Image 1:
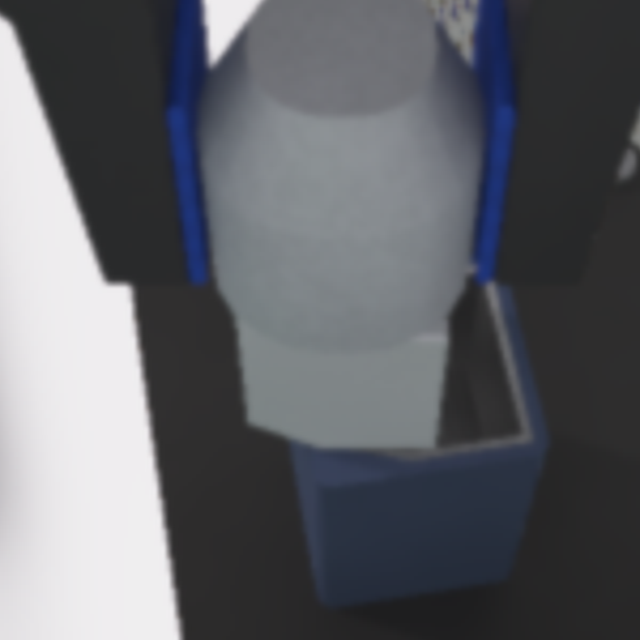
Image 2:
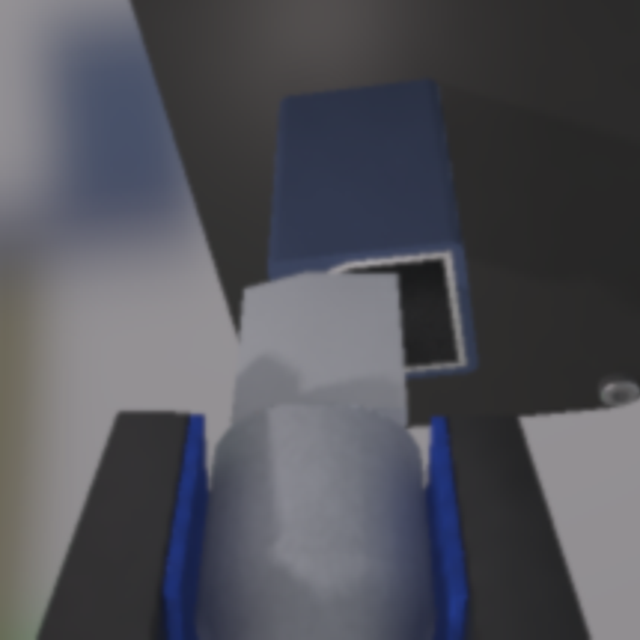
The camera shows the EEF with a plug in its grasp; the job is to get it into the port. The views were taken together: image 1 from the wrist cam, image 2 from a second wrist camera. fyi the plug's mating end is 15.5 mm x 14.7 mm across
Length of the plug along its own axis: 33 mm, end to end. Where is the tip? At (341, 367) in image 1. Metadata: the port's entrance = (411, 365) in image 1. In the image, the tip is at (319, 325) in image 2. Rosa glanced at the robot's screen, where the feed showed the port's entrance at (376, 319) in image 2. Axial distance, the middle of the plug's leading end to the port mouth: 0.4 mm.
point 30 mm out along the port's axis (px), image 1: (437, 87)
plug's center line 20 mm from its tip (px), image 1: (341, 193)
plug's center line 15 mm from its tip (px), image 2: (317, 472)
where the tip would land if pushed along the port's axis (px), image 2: (319, 322)
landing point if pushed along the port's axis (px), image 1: (341, 370)
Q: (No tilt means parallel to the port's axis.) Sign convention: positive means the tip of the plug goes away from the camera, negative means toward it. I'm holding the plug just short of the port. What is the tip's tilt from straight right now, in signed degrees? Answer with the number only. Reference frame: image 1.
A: -2
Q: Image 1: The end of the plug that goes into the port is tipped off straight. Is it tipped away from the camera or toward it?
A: toward
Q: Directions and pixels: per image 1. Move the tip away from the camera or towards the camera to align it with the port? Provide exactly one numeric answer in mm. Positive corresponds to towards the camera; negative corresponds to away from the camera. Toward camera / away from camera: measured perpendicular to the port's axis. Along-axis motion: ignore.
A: -1
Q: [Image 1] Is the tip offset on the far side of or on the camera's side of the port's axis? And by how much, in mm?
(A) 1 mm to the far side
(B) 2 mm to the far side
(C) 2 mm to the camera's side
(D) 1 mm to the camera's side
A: D
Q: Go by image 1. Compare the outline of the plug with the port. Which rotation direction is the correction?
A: Counterclockwise
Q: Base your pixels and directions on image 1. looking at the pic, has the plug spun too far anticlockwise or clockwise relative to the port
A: clockwise
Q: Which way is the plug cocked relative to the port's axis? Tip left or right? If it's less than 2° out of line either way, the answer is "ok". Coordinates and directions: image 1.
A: ok
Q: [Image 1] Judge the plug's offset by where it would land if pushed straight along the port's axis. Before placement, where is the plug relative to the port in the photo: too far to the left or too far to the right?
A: It's too far to the left.
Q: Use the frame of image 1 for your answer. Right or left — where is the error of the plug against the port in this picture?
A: Left
